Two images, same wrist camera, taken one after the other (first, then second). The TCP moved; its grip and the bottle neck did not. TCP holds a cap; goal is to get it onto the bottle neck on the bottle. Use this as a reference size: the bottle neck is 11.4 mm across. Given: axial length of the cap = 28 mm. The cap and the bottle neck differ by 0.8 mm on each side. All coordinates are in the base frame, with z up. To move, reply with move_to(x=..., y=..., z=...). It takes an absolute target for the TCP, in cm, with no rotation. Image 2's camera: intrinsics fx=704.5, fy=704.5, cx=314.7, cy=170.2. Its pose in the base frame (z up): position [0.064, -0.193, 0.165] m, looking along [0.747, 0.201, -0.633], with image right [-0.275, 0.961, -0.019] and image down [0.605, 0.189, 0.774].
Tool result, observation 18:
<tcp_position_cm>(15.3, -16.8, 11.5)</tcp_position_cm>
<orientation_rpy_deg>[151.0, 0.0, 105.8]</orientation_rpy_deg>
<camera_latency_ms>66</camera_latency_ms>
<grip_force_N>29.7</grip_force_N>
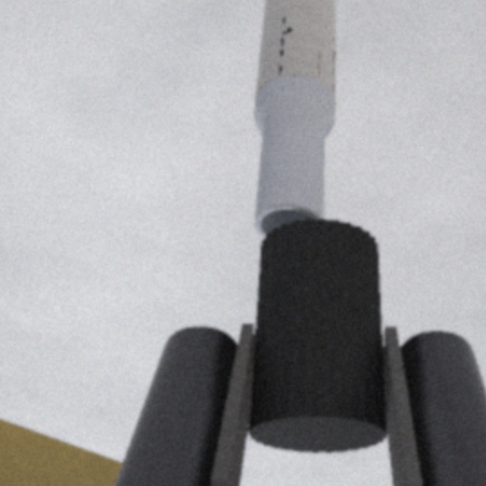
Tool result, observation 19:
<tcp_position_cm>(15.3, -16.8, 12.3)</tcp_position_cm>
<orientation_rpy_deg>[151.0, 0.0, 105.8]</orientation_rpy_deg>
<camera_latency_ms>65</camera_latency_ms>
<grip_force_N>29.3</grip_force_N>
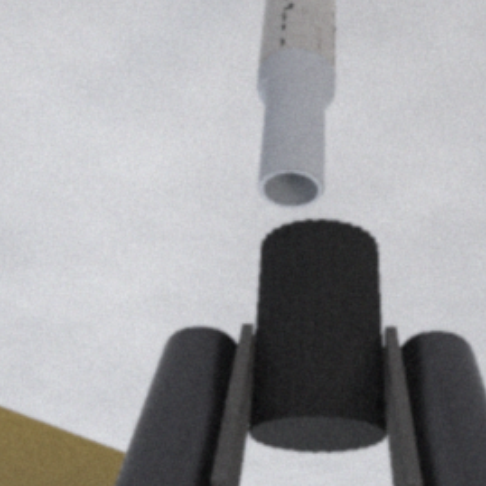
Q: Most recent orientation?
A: [151.0, 0.0, 105.8]
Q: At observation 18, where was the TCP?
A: (15.3, -16.8, 11.5)
